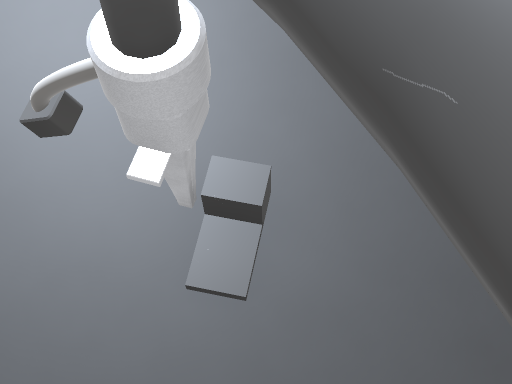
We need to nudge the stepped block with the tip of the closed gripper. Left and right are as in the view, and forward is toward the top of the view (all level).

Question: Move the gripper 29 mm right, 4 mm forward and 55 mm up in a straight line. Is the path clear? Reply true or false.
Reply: false
